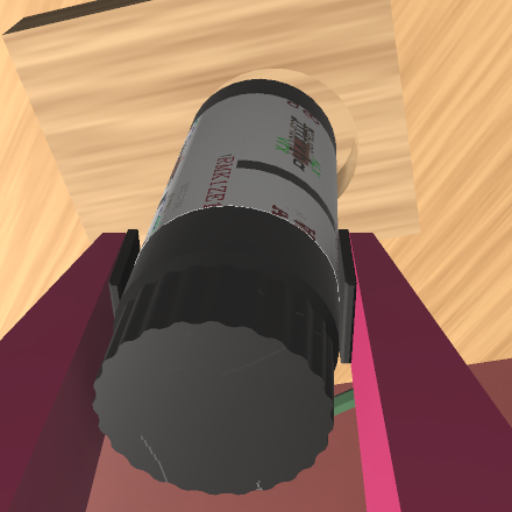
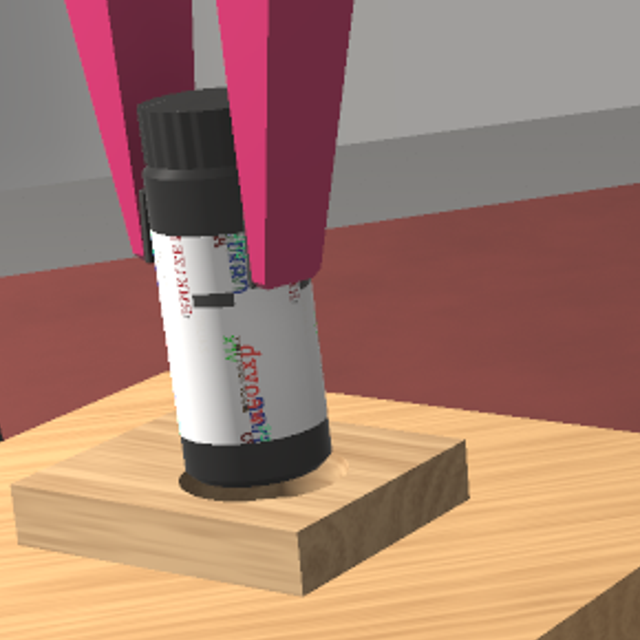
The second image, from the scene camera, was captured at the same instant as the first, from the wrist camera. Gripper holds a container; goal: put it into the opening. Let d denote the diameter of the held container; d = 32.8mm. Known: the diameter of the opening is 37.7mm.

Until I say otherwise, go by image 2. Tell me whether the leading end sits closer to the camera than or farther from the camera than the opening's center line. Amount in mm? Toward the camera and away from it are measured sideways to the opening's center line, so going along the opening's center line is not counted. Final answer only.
farther, 2.9 mm

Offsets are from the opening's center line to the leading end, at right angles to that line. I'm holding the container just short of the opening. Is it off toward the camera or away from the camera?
It's off away from the camera.

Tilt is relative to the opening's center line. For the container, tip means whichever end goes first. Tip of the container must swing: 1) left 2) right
1

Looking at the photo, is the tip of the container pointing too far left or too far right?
It's pointing too far right.

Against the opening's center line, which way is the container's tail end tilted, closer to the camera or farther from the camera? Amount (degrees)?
farther, 1°

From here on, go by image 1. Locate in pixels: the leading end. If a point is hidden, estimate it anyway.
(262, 147)

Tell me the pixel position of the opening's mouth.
(275, 151)

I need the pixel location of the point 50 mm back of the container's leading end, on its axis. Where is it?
(239, 273)

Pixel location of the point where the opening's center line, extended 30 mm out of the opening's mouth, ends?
(270, 216)

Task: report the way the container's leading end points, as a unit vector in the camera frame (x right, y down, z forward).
[0.06, -0.57, 0.82]

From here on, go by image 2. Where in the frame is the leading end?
(259, 466)

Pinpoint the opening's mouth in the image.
(263, 473)

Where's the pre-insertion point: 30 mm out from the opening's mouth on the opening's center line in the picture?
(251, 343)

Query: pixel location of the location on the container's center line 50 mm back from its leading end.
(230, 248)

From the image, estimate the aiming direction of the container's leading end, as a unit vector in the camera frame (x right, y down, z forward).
[0.08, 0.95, 0.31]

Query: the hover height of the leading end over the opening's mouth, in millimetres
0.7 mm

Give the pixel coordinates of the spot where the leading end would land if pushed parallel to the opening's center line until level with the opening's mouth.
(260, 469)

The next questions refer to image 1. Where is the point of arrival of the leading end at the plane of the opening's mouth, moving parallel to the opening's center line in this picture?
(262, 146)

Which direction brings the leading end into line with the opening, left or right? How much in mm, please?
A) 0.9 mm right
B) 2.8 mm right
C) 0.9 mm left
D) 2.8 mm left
B

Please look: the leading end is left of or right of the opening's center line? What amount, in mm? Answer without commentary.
left, 2.8 mm

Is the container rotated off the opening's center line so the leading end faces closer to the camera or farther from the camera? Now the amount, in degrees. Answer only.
closer, 1°
